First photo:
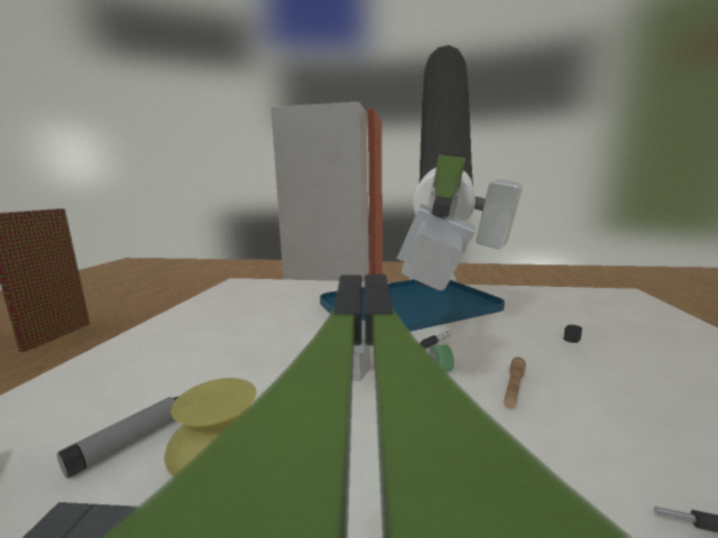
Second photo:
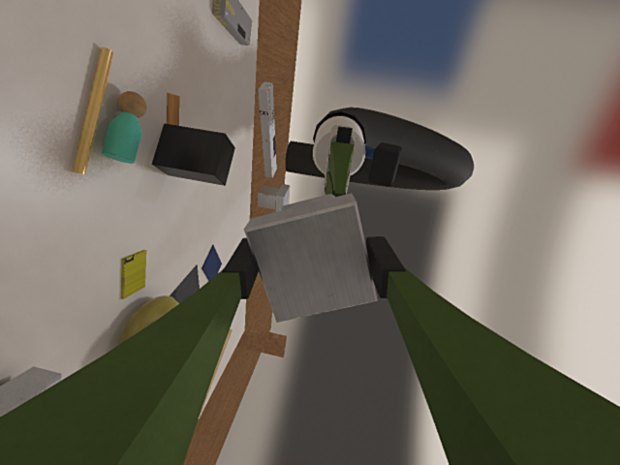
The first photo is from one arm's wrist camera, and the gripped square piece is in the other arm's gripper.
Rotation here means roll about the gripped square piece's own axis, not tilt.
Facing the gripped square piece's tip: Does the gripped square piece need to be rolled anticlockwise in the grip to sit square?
yes
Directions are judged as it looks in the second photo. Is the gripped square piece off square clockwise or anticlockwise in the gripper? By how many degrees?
14 degrees anticlockwise
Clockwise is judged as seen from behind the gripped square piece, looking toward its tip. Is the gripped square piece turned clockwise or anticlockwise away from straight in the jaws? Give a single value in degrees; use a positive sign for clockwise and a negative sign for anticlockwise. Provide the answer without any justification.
-14
